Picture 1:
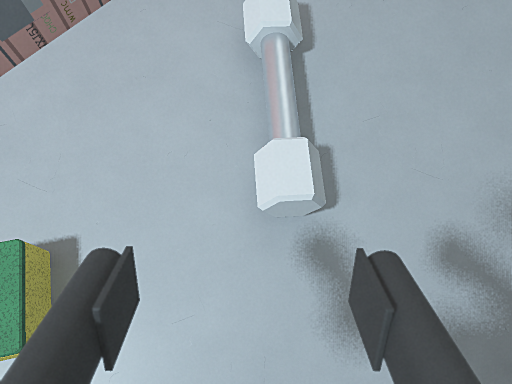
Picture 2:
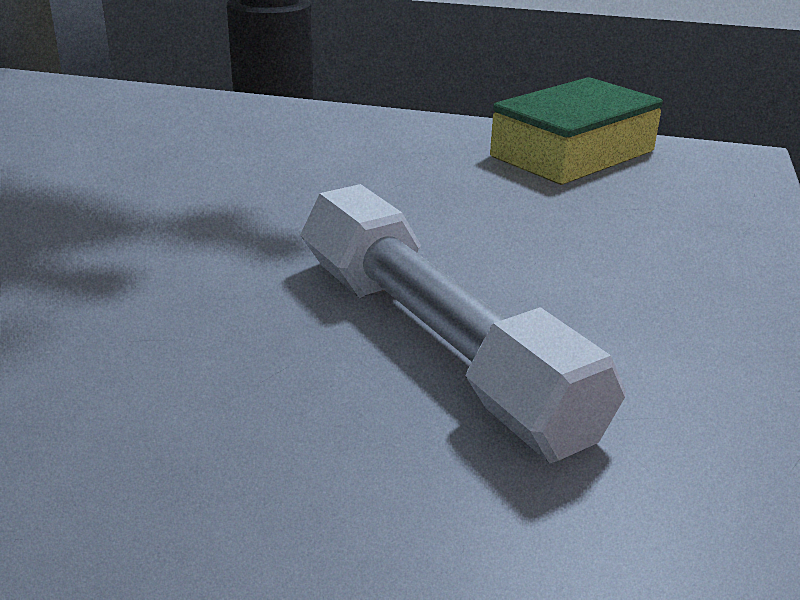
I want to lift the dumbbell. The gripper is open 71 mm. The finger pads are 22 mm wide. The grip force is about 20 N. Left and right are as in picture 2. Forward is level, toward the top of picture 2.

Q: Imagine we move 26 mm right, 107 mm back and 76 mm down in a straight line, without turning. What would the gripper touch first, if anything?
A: Nothing
